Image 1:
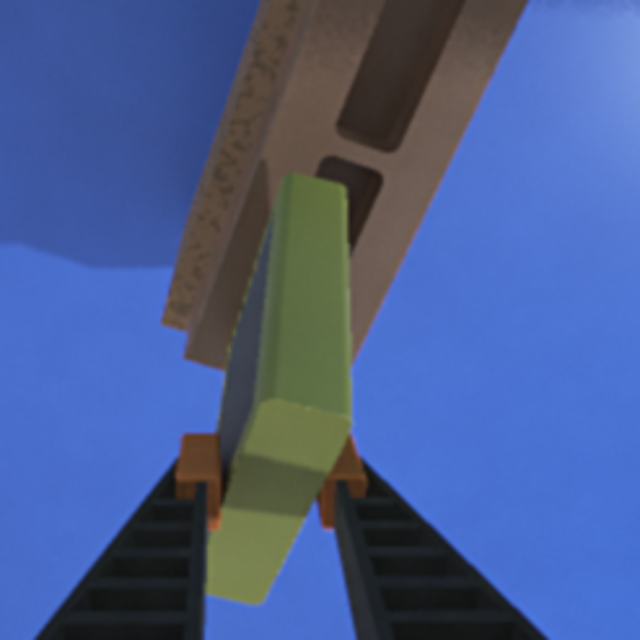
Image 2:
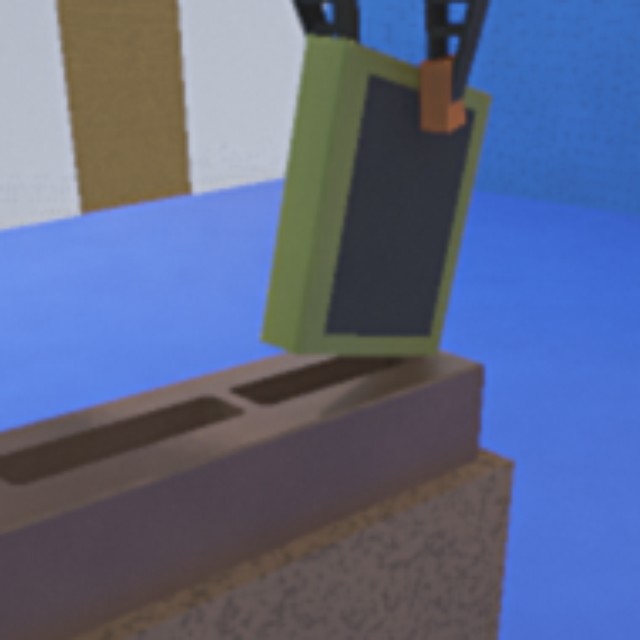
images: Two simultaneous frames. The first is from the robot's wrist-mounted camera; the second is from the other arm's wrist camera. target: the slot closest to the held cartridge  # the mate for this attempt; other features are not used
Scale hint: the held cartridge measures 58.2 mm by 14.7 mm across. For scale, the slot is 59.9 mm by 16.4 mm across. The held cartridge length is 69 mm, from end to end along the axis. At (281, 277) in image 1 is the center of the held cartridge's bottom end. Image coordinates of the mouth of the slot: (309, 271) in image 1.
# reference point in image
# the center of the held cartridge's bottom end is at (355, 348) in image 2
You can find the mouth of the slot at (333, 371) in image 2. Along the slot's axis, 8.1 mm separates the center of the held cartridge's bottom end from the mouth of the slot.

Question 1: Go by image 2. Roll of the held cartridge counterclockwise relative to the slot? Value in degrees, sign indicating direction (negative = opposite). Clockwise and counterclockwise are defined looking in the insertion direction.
5

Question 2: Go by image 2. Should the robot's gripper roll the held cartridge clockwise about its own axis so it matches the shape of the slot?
yes

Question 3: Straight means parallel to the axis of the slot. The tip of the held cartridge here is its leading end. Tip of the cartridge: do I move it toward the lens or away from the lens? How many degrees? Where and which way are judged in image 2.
Away from the lens, 10°

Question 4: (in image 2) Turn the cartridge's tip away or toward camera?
away

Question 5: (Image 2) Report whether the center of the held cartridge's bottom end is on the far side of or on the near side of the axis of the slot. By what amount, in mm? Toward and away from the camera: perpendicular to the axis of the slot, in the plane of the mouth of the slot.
near side, 5 mm

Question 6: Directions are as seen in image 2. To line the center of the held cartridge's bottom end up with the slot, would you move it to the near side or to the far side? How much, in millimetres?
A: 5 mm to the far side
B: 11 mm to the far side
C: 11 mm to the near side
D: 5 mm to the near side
A

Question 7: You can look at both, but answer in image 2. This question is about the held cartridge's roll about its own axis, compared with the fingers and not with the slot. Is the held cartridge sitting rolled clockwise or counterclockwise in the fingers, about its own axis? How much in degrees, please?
clockwise, 14 degrees

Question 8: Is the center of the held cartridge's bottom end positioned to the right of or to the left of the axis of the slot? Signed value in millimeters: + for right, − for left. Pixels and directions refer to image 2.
6
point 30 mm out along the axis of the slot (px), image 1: (318, 326)
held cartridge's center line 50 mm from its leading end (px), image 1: (268, 434)
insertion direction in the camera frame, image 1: [0.06, -0.41, 0.91]
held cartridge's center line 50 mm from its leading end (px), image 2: (392, 148)
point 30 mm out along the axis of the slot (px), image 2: (333, 259)
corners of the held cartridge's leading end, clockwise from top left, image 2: (255, 340), (400, 342), (441, 355), (298, 355)
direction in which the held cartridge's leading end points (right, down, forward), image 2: [-0.20, 0.94, 0.29]
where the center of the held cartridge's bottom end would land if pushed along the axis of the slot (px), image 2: (354, 377)
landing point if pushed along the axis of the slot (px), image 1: (280, 264)

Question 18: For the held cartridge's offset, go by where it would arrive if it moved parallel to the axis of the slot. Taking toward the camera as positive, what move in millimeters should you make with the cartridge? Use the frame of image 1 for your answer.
-3 mm

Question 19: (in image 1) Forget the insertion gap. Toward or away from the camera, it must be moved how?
Away from the camera

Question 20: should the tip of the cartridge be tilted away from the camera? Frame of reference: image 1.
yes
